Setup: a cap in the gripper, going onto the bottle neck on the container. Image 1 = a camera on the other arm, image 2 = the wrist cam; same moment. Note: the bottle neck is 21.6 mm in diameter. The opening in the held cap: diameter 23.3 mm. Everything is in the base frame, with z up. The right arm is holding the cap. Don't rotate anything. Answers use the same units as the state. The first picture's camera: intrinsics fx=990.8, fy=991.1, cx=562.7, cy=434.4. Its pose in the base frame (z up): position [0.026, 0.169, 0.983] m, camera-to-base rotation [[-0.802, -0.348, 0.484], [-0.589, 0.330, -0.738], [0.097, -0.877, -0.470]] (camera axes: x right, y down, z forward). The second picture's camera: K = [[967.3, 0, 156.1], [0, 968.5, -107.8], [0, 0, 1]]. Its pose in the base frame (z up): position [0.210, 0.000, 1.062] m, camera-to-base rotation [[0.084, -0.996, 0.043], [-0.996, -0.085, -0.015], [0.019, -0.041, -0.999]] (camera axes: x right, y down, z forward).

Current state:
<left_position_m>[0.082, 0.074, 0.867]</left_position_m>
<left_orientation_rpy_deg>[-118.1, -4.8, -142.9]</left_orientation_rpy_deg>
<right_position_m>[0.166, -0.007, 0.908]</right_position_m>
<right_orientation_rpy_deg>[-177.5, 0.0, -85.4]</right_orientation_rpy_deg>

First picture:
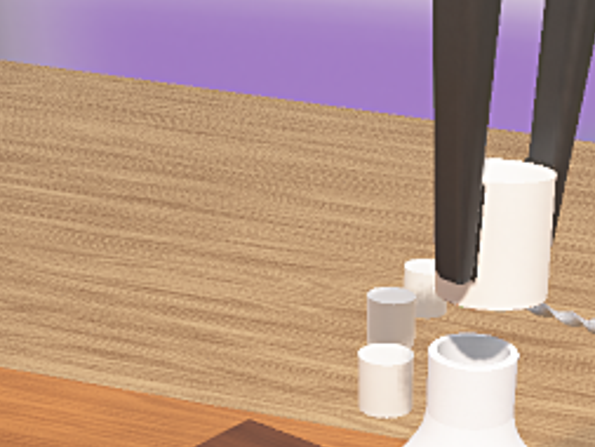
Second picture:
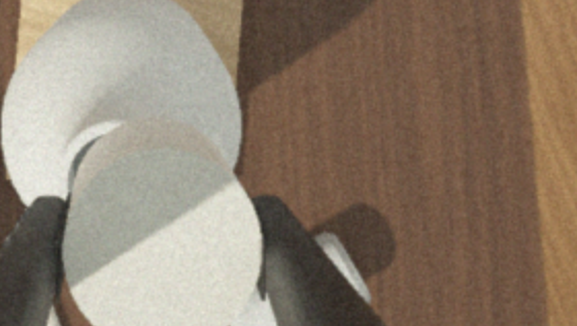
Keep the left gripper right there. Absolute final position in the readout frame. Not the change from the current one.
[0.082, 0.074, 0.867]
